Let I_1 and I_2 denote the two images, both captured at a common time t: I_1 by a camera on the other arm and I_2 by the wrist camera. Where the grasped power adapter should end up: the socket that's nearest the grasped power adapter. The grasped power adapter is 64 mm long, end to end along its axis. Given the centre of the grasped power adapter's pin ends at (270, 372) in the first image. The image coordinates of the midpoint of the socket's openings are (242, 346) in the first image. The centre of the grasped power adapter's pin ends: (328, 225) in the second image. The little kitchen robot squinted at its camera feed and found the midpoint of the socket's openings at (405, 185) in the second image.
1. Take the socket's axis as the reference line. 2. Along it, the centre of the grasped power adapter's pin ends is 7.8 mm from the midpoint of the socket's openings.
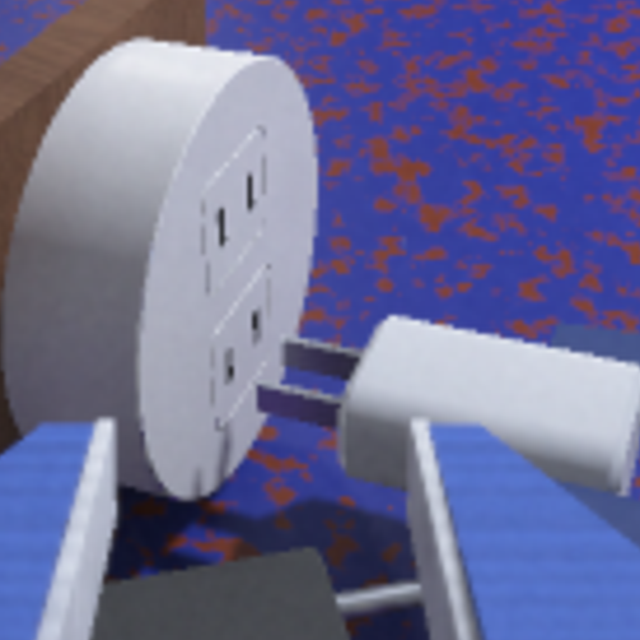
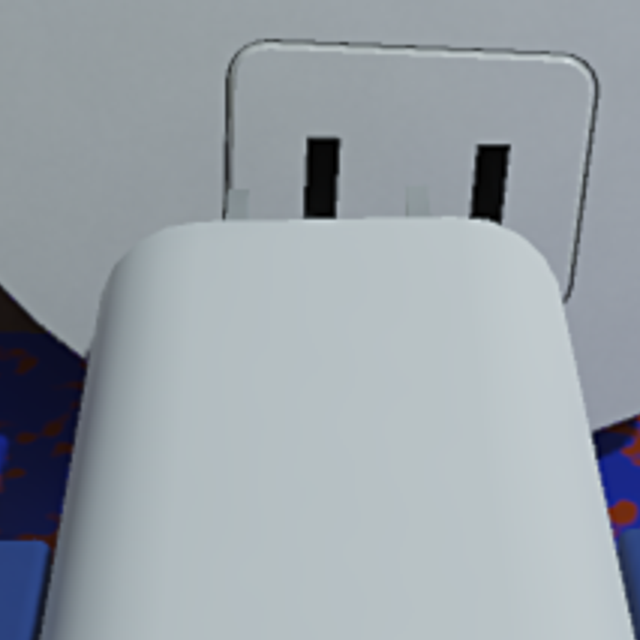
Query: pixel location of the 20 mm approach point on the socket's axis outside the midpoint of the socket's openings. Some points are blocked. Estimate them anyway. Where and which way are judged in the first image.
(345, 368)
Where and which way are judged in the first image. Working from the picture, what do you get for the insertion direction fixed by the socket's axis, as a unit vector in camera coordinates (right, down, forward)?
[-0.93, -0.14, 0.35]
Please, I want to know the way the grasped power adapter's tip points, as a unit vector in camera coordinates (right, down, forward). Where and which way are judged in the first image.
[-0.93, -0.14, 0.35]
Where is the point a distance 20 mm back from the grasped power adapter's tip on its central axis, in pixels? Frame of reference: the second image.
(330, 364)
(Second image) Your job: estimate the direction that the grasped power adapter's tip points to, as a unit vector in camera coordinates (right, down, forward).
[-0.01, -0.58, 0.82]
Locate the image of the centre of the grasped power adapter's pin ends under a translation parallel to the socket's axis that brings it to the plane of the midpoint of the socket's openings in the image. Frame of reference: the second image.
(327, 179)
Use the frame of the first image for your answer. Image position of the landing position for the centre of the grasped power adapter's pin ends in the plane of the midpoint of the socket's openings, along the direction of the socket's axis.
(230, 363)
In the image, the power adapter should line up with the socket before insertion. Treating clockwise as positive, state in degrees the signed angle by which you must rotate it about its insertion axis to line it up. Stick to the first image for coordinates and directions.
+4°
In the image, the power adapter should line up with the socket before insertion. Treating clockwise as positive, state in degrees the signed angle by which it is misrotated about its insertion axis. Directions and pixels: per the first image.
-4°
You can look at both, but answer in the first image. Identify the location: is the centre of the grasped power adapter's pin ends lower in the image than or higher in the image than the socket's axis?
Lower
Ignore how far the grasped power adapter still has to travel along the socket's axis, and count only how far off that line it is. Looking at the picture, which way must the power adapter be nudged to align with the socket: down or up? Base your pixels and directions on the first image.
Up
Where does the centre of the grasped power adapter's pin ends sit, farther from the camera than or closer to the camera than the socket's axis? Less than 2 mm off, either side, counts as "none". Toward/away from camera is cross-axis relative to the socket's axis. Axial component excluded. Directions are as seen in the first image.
Closer
